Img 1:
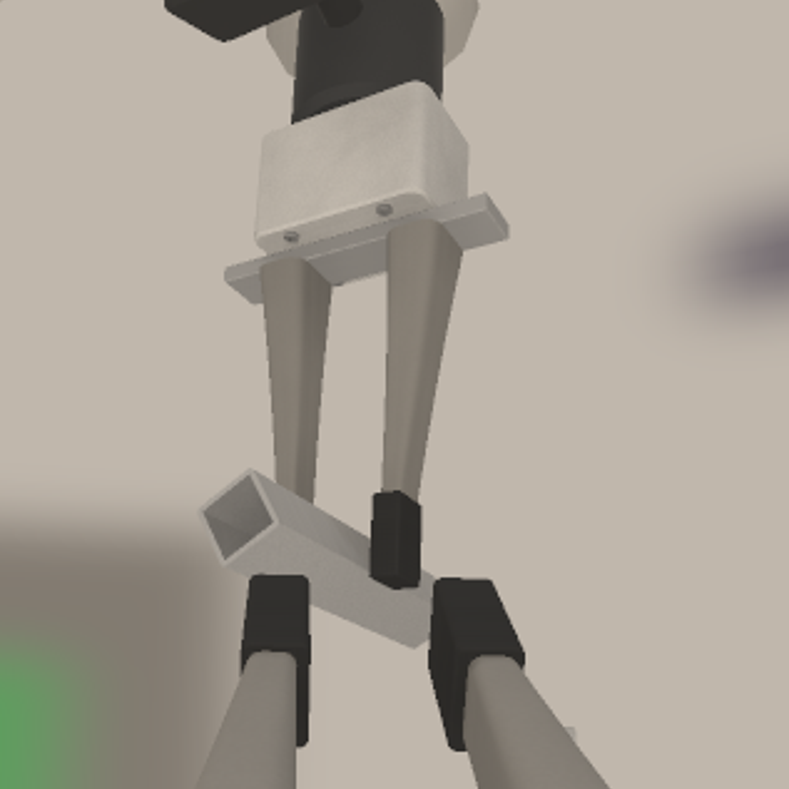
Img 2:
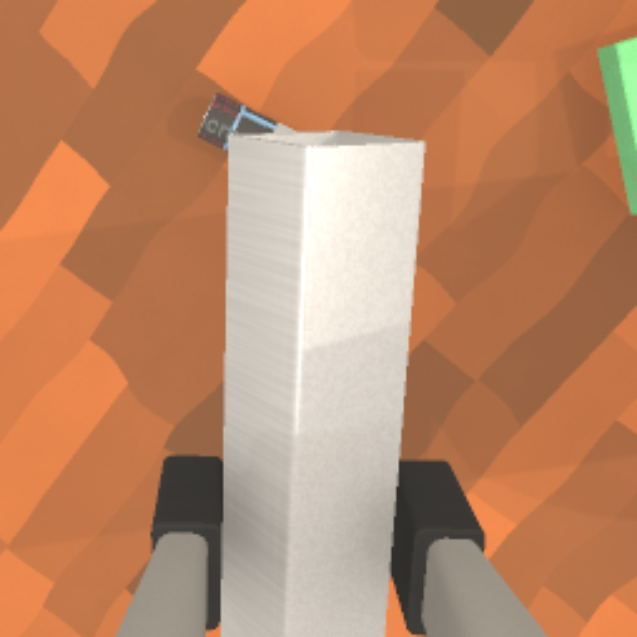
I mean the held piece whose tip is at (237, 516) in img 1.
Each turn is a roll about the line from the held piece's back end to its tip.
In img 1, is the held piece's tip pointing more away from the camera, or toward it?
toward
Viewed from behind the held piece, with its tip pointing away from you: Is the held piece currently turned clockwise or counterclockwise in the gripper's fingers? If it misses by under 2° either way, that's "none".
clockwise
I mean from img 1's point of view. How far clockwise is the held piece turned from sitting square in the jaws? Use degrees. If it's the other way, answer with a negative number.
-31
